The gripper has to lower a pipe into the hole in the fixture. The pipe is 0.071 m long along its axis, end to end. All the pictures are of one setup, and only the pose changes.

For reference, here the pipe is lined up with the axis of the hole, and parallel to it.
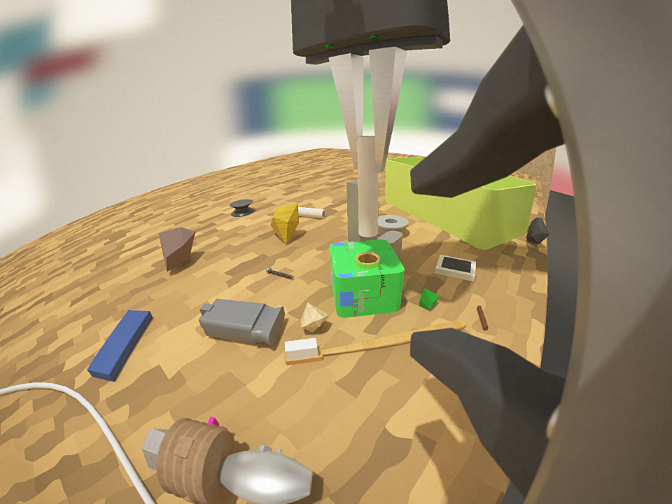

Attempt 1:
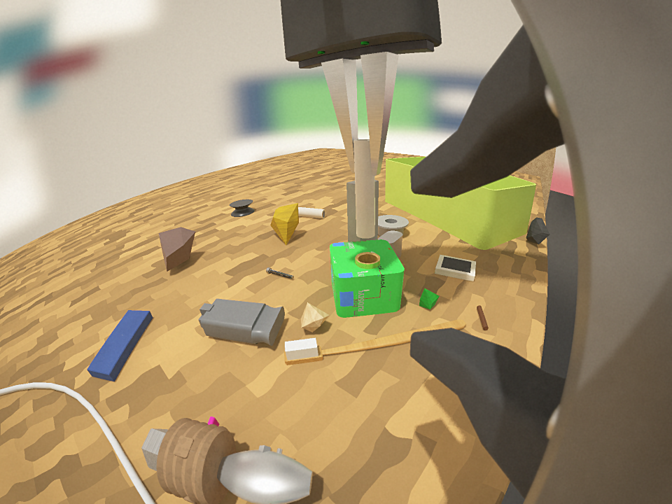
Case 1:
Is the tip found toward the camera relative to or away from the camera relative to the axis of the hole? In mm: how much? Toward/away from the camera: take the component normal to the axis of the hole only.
Away, 3.8 mm
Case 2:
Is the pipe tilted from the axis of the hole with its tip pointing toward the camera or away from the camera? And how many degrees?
Toward, 0.5 degrees
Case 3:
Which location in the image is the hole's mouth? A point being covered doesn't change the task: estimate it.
x=367, y=257
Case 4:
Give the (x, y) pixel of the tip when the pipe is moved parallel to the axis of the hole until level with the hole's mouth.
x=365, y=255
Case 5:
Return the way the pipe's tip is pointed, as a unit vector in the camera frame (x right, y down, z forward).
[0.05, 0.89, 0.45]

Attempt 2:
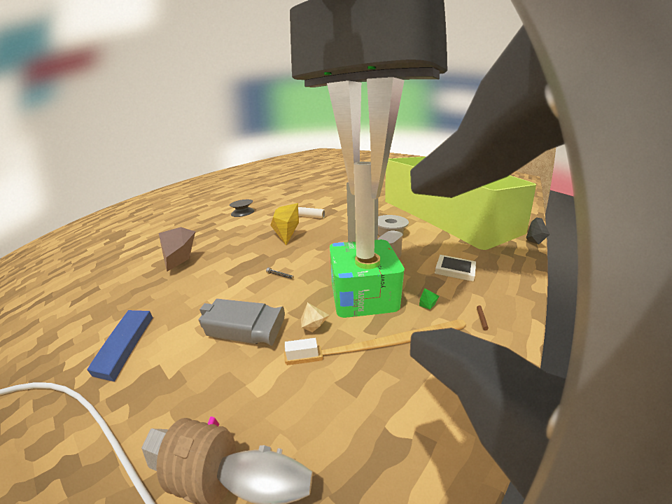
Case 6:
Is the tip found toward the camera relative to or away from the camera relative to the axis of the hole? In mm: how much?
Away, 1.9 mm
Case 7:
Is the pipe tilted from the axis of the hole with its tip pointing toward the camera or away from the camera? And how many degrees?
Toward, 0.5 degrees
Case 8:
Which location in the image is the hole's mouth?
x=367, y=257
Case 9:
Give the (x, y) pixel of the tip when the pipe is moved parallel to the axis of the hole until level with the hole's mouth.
x=365, y=256
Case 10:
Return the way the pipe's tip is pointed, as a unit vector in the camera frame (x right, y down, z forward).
[0.05, 0.89, 0.45]

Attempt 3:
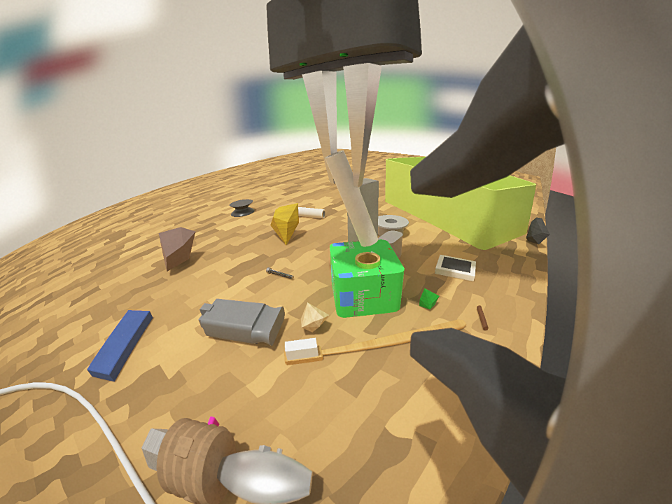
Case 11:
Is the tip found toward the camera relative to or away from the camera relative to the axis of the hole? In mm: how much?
Away, 2.2 mm
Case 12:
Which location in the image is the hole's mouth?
x=367, y=257
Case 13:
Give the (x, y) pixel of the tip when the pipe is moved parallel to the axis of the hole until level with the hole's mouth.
x=369, y=256
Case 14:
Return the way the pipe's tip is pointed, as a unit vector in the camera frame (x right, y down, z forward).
[0.38, 0.83, 0.41]

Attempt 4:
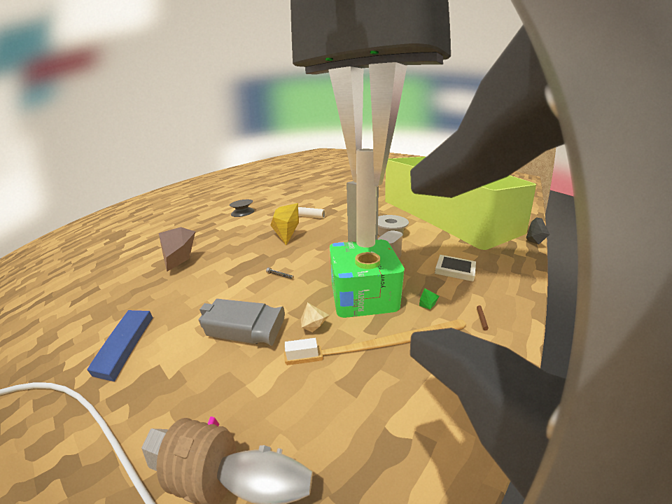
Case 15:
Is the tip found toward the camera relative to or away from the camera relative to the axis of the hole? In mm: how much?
Away, 2.7 mm
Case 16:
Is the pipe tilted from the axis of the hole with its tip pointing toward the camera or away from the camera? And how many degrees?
Away, 1.6 degrees
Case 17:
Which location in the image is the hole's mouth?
x=367, y=257
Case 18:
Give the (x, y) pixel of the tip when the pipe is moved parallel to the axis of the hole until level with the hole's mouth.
x=365, y=256
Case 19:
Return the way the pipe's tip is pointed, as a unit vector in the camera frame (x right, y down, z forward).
[0.03, 0.87, 0.49]

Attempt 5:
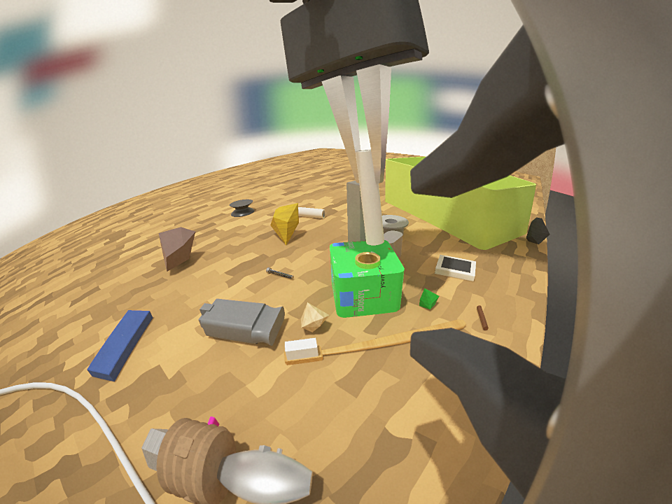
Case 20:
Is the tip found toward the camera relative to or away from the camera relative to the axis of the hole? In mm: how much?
Away, 7.9 mm
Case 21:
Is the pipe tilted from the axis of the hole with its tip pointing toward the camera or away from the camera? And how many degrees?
Toward, 3.8 degrees
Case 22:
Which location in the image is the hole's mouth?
x=367, y=257
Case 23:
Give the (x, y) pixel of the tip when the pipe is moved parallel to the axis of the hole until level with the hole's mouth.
x=374, y=253
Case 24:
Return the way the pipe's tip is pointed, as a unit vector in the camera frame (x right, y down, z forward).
[0.14, 0.91, 0.39]

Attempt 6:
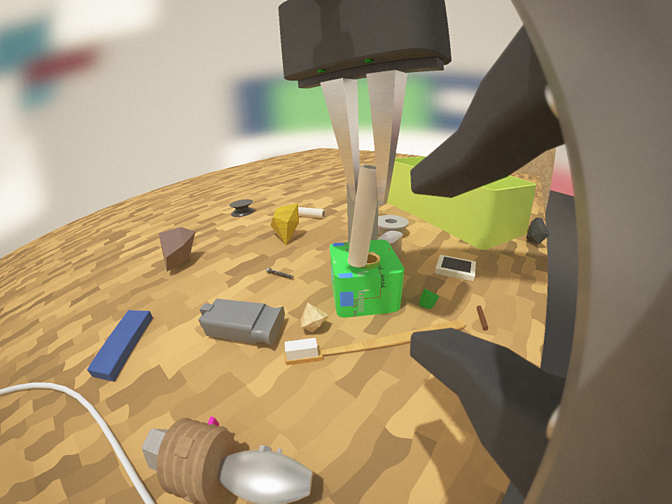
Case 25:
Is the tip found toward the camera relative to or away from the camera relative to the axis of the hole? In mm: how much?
Toward, 11.4 mm
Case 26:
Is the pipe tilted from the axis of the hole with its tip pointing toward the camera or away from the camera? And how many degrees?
Away, 3.1 degrees
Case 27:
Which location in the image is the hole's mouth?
x=367, y=257
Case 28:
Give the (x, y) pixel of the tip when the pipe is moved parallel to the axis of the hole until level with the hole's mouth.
x=357, y=265
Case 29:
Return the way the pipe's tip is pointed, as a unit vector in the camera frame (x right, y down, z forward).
[-0.09, 0.85, 0.52]

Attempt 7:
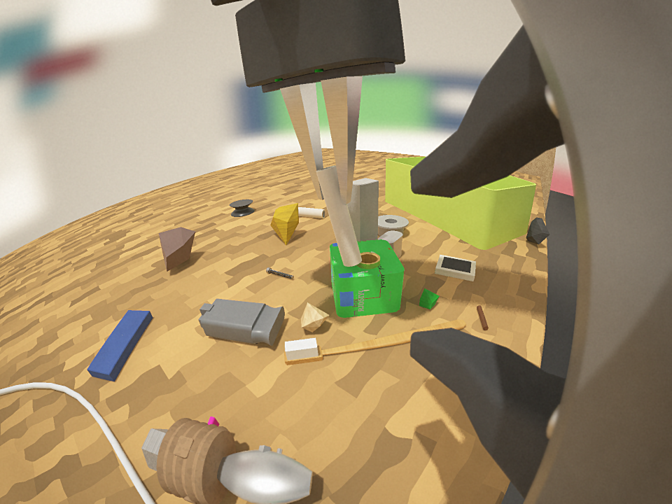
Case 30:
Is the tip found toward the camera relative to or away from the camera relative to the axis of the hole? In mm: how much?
Toward, 10.5 mm
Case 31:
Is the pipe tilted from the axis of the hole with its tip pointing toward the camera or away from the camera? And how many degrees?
Toward, 4.1 degrees
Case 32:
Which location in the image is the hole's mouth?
x=367, y=257
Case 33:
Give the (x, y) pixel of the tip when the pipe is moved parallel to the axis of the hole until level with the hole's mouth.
x=352, y=264
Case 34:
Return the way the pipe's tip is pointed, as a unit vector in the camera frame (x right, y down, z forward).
[0.27, 0.89, 0.37]
